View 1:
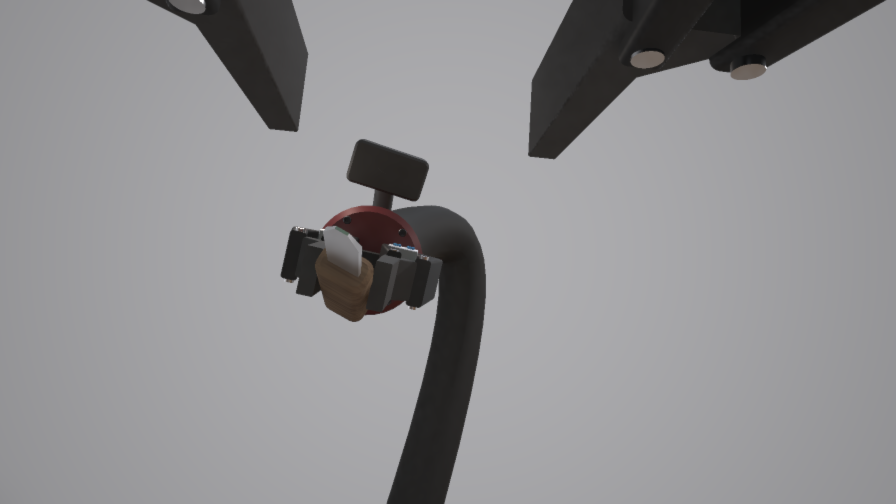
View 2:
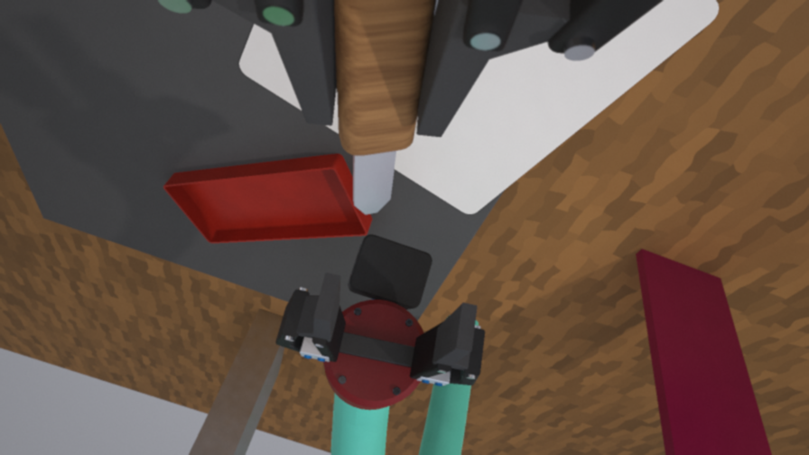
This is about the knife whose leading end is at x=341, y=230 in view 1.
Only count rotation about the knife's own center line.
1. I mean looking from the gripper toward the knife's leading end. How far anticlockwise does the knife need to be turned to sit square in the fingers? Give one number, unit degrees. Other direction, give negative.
-17

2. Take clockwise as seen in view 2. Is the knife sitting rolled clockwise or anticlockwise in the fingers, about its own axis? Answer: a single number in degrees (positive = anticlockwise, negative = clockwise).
17

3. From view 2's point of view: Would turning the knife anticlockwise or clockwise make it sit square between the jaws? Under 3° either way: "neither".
Clockwise

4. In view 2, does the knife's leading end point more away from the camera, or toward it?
Away
